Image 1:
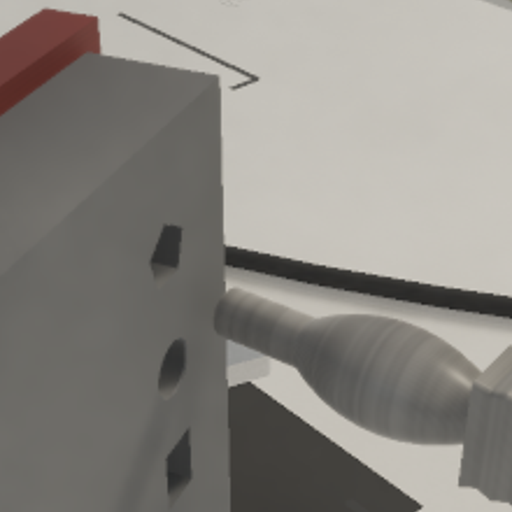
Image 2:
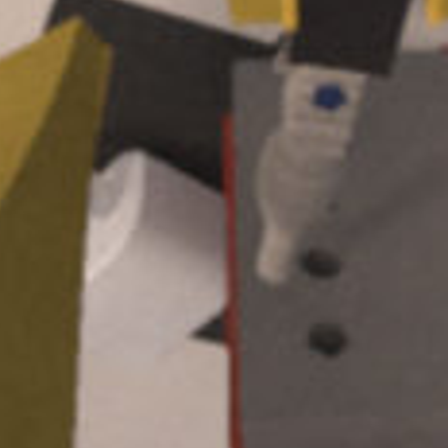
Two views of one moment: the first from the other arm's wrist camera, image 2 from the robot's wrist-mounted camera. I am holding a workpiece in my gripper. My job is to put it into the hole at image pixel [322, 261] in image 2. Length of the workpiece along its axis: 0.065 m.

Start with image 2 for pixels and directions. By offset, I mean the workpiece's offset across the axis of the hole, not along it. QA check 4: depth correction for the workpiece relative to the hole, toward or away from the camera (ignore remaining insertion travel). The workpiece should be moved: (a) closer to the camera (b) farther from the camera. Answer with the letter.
b
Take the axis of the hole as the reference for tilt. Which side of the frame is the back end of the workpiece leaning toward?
Right
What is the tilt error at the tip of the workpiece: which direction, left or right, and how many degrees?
Left, 12°
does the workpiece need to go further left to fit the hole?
no
